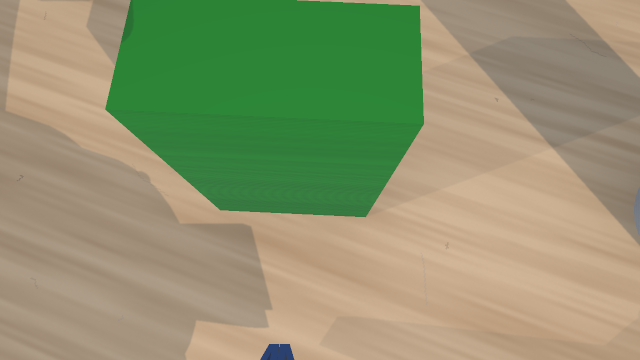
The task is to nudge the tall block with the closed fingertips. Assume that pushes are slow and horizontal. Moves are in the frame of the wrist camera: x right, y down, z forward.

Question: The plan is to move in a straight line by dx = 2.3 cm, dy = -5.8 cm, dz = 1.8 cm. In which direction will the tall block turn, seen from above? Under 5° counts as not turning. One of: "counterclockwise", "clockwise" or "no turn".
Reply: counterclockwise

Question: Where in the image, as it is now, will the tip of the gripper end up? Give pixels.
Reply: (349, 174)

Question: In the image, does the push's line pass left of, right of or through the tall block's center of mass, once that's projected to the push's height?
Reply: Right of it
